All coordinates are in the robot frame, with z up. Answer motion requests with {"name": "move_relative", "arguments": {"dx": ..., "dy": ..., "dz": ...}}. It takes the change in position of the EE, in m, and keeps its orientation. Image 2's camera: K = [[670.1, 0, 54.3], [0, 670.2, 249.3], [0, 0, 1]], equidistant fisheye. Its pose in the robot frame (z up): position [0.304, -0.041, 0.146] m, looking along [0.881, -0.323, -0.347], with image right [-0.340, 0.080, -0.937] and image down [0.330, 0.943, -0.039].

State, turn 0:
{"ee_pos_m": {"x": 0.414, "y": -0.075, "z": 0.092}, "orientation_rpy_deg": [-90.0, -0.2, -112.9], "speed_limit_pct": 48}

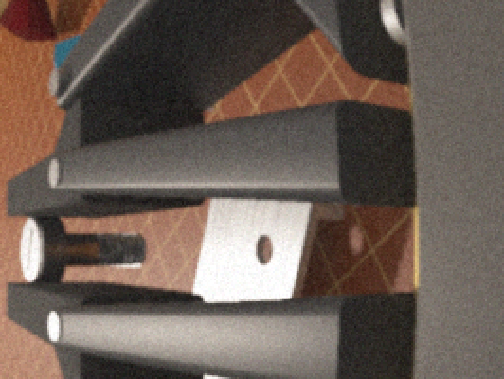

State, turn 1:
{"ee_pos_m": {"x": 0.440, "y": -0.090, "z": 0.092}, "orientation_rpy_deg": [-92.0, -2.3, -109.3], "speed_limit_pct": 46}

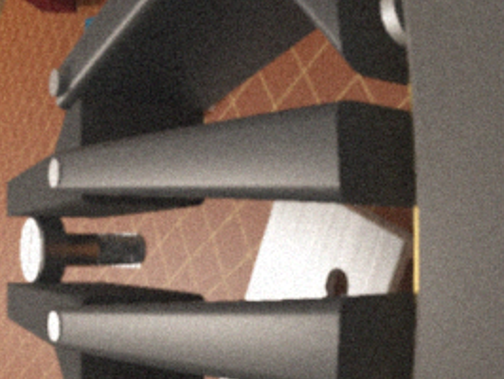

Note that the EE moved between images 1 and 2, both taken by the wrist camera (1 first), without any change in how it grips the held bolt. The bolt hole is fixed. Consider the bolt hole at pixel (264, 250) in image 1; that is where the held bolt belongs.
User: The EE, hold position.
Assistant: {"name": "move_relative", "arguments": {"dx": 0.000, "dy": 0.000, "dz": 0.000}}

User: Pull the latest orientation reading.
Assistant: [-92.0, -2.3, -109.3]

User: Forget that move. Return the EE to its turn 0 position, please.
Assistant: {"name": "move_relative", "arguments": {"dx": -0.026, "dy": 0.015, "dz": 0.000}}
